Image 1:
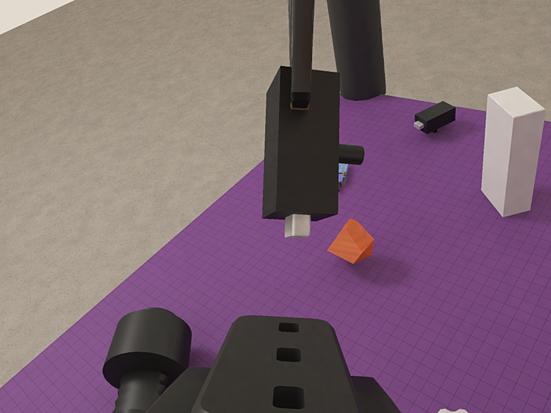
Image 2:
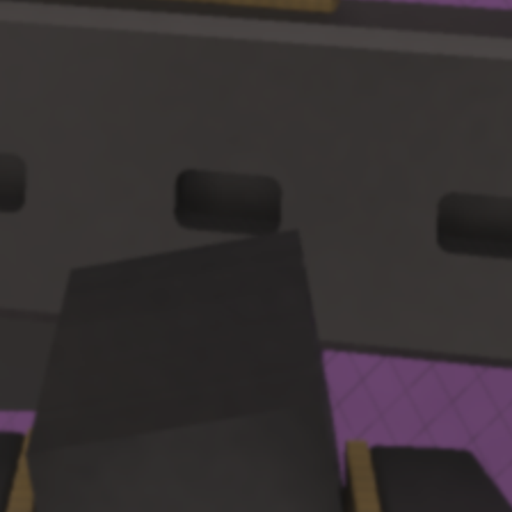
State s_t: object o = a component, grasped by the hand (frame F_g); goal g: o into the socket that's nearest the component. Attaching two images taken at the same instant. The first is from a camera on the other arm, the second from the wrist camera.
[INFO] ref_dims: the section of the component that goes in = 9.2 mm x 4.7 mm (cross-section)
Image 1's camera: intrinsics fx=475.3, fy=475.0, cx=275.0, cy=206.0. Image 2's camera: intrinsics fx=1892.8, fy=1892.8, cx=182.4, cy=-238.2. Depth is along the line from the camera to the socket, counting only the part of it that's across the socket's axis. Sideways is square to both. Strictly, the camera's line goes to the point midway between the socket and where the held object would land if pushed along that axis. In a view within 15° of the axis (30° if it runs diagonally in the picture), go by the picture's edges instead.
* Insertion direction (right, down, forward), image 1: [-0.05, 1.00, 0.01]
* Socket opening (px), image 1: [288, 354]
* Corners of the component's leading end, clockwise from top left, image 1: [284, 237], [292, 235], [310, 236], [301, 238]
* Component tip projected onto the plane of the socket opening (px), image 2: [247, 211]
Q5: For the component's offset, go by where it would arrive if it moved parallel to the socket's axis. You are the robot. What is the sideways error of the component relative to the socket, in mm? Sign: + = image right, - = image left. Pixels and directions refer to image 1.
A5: +0.6 mm
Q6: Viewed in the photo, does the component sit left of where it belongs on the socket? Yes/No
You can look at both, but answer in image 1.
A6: No
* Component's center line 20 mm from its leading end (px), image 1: [299, 159]
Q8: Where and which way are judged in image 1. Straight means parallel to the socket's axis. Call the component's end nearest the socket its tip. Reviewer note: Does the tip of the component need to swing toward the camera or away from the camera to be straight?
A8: The tip needs to swing 8° away from the camera.
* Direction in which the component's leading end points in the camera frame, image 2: [0.02, -0.05, 1.00]
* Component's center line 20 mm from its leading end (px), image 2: [199, 414]
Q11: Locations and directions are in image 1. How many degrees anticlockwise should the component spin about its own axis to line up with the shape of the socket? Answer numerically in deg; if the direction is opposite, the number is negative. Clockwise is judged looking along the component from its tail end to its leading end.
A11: -13
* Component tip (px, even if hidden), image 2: [202, 317]
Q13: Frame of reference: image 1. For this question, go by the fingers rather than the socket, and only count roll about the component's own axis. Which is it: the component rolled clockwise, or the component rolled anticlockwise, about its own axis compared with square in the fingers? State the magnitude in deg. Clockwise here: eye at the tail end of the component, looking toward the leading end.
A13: 12° anticlockwise
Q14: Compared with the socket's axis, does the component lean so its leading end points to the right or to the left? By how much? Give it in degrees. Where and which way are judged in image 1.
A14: 1° right
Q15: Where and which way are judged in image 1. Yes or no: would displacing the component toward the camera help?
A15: Yes
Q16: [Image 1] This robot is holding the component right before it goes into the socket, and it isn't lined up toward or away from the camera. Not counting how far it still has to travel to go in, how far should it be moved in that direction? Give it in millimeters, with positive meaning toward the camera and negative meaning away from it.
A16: +2.0 mm
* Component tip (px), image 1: [297, 237]
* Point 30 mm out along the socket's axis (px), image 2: [176, 311]
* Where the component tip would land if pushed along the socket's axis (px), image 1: [291, 352]
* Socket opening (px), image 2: [227, 202]
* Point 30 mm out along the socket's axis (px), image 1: [294, 233]
